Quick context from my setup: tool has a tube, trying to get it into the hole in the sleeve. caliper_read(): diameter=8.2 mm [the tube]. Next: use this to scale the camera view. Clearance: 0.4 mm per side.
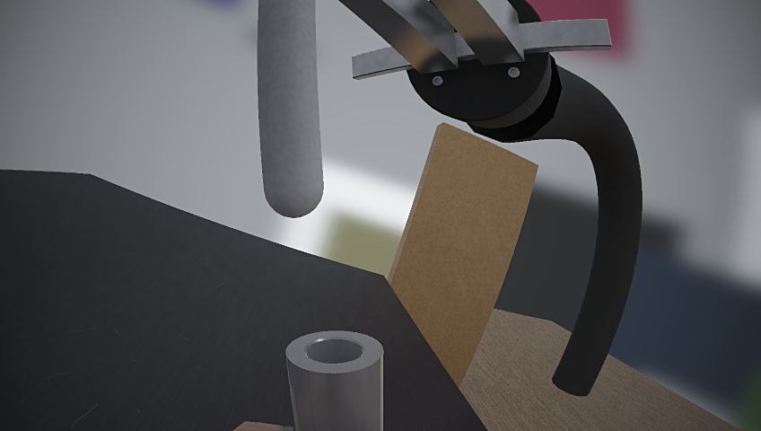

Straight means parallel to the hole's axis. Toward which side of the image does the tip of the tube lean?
Right
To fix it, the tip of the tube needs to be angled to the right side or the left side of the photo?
It needs to be angled to the left side.
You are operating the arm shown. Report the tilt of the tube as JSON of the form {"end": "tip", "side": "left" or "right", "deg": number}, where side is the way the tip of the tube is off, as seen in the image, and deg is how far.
{"end": "tip", "side": "right", "deg": 5}
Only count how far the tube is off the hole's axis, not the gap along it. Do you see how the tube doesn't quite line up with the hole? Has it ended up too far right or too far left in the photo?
It's ended up too far left.
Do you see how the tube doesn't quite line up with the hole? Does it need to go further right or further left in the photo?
It needs to go further right.
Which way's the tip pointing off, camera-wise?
Away from the camera.
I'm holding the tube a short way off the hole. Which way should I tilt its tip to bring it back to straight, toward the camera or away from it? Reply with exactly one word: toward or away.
toward
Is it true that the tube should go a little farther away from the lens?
Yes
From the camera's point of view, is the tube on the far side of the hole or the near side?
The near side
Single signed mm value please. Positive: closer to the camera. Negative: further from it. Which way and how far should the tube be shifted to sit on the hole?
-2.6
